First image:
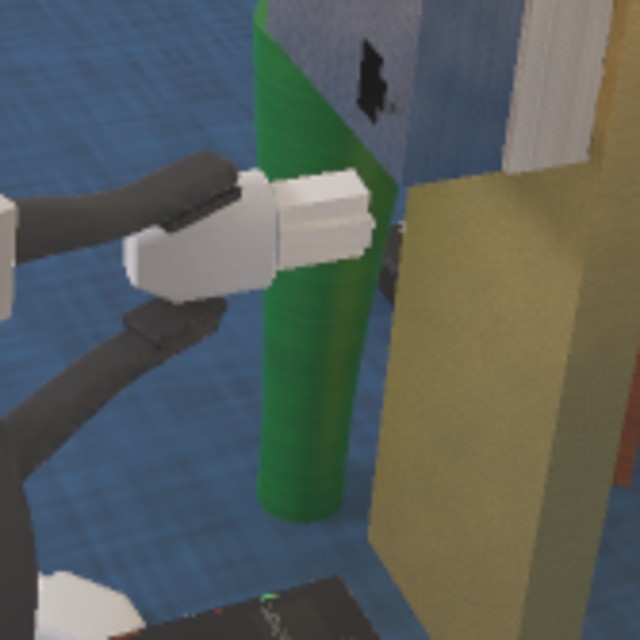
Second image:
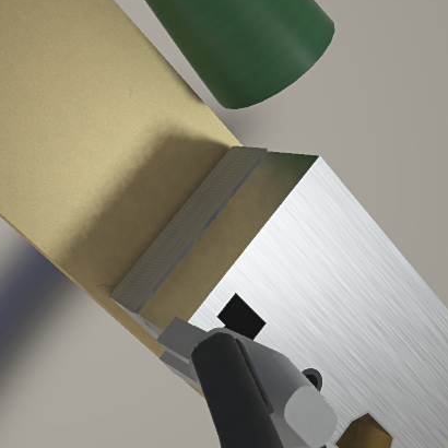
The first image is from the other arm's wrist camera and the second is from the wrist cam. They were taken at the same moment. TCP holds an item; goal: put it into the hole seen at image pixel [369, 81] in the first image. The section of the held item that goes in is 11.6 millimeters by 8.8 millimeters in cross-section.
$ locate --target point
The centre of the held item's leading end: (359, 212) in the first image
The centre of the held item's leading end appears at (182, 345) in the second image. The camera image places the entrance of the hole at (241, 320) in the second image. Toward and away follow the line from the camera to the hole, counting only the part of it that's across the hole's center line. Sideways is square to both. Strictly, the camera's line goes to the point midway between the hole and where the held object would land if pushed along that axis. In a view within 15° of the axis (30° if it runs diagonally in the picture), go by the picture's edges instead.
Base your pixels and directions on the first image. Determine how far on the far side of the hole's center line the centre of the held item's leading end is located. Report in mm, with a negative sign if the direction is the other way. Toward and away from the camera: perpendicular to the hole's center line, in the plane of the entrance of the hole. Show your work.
The first image: tip at (359, 212), hole at (369, 81)
The second image: tip at (182, 345), hole at (241, 320)
Let g be the gap along the axis, d the offset away from the first image's camera, and s the offset downward in the first image
s ≈ 19.7 mm
In the first image it looks 4.3 mm out along the axis: 0.91 g + 0.41 d - 0.02 s = 4.3
In the second image it looks 10.5 mm across the axis (down is positive): -0.95 d + 0.32 s = 10.5
Solving: g = 7.1 mm, d = -4.4 mm
Final answer: -4.4
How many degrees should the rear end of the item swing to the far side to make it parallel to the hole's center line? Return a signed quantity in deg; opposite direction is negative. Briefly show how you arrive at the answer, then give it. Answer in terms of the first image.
Tip at (359, 212)
30 mm back along its center line: (169, 244)
If it were straight, that would be at (172, 244)
The difference has a component of 3.6 px to the far side
At about 2.04 px/mm, that's 3.6 / 2.04 = 1.8 mm
Its rear end leans asin(1.8 / 30) = 3° that way, so its tip points to the near side
Final answer: -3
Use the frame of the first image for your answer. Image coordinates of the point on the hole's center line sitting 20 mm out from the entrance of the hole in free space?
(250, 98)
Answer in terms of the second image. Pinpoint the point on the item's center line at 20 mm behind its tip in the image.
(243, 379)
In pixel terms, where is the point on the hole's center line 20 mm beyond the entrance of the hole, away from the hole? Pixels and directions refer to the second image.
(305, 352)
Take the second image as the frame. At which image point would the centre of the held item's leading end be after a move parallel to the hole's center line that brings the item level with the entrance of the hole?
(164, 333)
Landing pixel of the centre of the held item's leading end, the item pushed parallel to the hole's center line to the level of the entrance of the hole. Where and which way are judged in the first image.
(400, 205)
